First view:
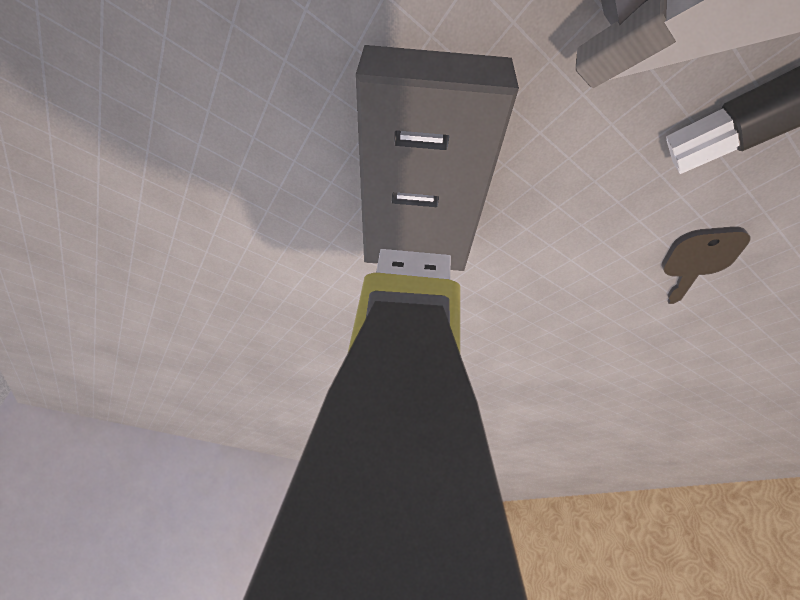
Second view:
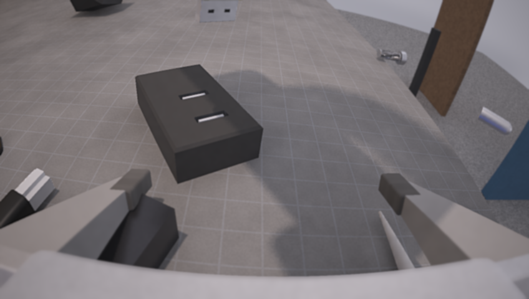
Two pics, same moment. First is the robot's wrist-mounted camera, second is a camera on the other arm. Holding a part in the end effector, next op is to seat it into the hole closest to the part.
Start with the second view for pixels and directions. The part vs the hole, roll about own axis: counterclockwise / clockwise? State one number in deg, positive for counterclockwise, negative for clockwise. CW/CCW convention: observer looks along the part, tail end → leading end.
1.7
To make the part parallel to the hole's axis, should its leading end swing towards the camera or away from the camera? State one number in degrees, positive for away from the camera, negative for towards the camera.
-2.0
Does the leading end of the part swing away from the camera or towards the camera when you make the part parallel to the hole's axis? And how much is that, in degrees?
Towards, 2.0 deg
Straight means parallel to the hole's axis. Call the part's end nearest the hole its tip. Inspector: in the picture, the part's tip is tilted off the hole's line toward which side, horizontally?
Left
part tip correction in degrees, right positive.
3.2
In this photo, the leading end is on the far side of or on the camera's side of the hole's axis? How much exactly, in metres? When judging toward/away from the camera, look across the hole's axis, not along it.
0.000 m
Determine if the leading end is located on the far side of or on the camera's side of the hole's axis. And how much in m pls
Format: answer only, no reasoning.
0.000 m
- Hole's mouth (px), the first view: [421, 140]
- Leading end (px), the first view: [415, 258]
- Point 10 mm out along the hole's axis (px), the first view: [419, 161]
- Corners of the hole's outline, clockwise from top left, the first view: [394, 130], [449, 135], [447, 150], [393, 145]
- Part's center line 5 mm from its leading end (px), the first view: [413, 275]
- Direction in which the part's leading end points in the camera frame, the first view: [0.10, -0.78, 0.62]
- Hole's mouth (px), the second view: [211, 116]
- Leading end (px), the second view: [215, 20]
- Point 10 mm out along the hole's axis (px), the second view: [212, 97]
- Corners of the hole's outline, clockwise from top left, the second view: [193, 117], [224, 110], [229, 115], [197, 123]
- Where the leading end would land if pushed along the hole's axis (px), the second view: [210, 115]
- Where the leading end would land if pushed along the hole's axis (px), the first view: [422, 142]
